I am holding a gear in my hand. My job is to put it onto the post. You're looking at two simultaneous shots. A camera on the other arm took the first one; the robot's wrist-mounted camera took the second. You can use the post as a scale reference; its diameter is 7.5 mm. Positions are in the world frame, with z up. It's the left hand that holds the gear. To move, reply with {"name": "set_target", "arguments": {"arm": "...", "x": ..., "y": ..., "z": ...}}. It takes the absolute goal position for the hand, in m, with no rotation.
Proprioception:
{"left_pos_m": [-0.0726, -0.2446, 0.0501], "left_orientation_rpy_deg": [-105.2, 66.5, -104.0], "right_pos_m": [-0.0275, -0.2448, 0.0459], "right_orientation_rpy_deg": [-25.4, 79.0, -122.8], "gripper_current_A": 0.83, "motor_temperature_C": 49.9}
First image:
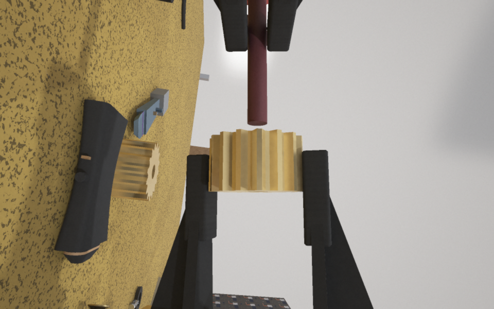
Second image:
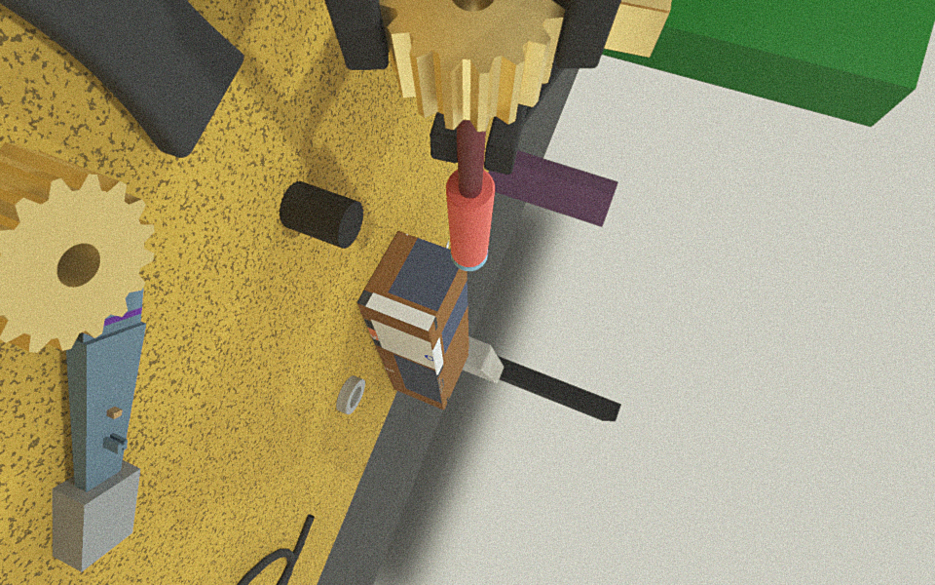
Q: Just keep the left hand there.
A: {"name": "set_target", "arguments": {"arm": "left", "x": -0.0726, "y": -0.2446, "z": 0.0501}}
